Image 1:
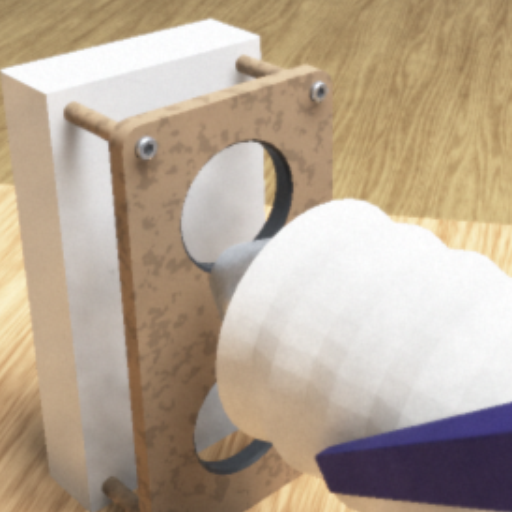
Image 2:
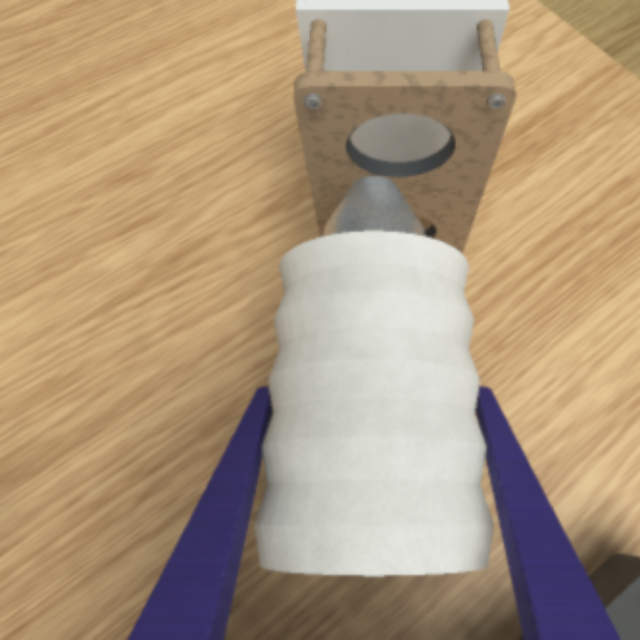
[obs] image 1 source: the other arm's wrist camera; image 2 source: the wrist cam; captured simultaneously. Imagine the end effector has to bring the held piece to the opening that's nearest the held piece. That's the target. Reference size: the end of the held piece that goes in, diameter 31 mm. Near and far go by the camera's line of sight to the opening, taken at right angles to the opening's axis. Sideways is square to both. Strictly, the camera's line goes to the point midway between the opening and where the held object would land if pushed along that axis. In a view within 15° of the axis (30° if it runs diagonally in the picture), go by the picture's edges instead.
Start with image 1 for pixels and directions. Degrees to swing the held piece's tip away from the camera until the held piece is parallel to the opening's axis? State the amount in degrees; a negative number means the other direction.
0
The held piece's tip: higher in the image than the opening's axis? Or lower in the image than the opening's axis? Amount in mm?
14.2 mm lower
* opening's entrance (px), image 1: (239, 207)
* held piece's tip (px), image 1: (234, 272)
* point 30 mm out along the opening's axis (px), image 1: (322, 250)
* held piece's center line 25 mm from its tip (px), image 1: (304, 313)
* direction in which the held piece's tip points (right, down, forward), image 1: [-0.73, -0.27, 0.63]
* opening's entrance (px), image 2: (400, 148)
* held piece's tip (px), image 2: (373, 188)
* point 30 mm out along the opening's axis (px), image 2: (403, 233)
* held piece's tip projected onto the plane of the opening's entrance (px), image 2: (373, 167)
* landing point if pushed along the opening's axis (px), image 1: (213, 260)
